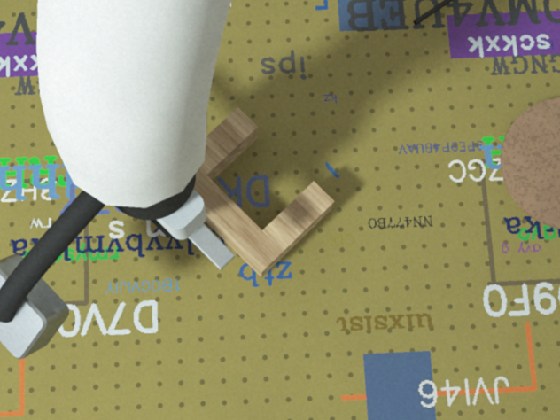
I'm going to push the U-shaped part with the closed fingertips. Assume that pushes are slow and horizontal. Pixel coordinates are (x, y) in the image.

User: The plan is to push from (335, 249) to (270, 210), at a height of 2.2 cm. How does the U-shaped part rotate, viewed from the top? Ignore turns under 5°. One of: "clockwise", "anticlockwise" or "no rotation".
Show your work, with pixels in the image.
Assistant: In the image, it goes mostly left.
The center of mass is at (242, 199).
The push's line passes through the center of mass.
Pushing left, through the center of mass, slides it with almost no turn.
Answer: no rotation
